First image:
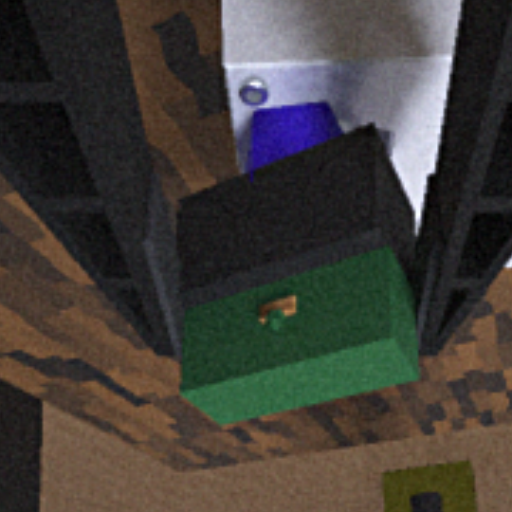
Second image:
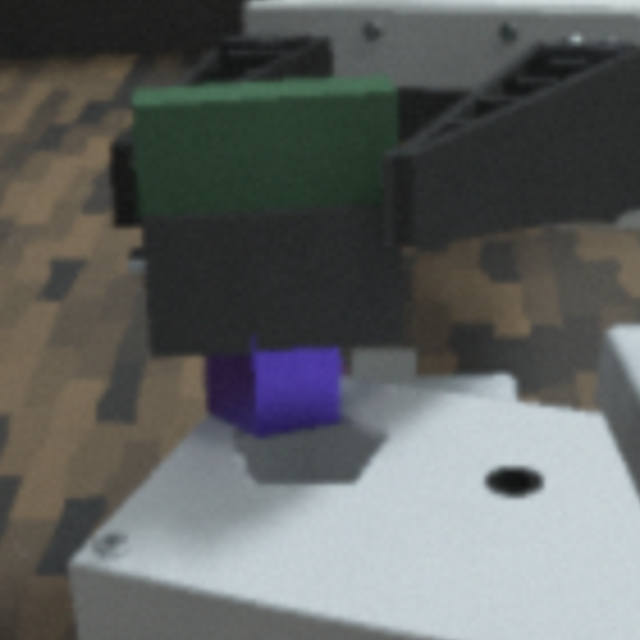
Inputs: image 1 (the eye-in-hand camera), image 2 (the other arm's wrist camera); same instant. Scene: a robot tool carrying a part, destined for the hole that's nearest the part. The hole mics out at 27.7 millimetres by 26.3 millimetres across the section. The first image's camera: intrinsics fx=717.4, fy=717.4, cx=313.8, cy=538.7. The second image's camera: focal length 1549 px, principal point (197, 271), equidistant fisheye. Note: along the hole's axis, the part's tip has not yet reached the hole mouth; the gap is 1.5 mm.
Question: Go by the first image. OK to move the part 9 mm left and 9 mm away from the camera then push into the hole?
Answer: Not yet. That move goes the wrong way. Swing the part's back end 2 degrees right and 6 degrees away from the camera, pivoting on its tip. Roll it 25 degrees clockwise, as seen from its back end. Move the part 9 mm right and 9 mm away from the camera. Then push it straight in.
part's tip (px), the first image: (298, 145)
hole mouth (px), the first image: (337, 163)
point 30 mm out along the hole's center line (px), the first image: (344, 279)
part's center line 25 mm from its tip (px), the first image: (298, 237)
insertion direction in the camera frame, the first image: [-0.05, -0.98, 0.20]
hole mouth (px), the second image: (308, 447)
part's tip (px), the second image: (279, 412)
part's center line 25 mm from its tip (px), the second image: (273, 284)
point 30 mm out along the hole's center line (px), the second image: (301, 297)
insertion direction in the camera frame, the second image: [0.07, 0.91, 0.40]
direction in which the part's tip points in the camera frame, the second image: [0.06, 0.96, 0.29]
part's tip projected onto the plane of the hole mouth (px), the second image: (279, 419)
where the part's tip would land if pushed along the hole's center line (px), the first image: (298, 139)
